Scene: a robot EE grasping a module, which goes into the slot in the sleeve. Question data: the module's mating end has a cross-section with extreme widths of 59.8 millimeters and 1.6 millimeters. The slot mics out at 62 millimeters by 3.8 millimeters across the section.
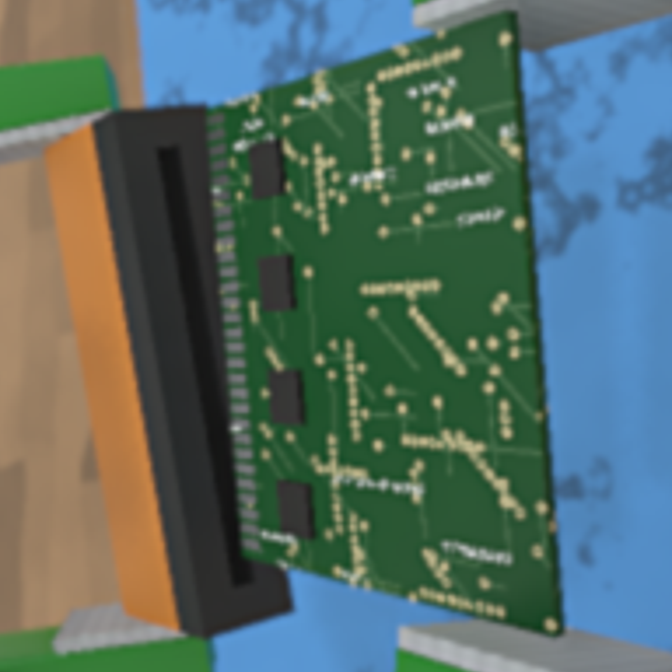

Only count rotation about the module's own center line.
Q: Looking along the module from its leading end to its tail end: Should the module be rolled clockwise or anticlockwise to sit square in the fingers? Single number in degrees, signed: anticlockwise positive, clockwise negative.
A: +7.9
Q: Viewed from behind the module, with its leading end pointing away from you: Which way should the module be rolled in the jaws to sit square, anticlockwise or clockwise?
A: clockwise
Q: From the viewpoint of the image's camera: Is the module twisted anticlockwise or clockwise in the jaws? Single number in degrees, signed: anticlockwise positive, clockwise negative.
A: +7.9
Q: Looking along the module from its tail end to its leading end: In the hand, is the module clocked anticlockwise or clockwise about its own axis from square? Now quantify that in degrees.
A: anticlockwise, 7.9 degrees
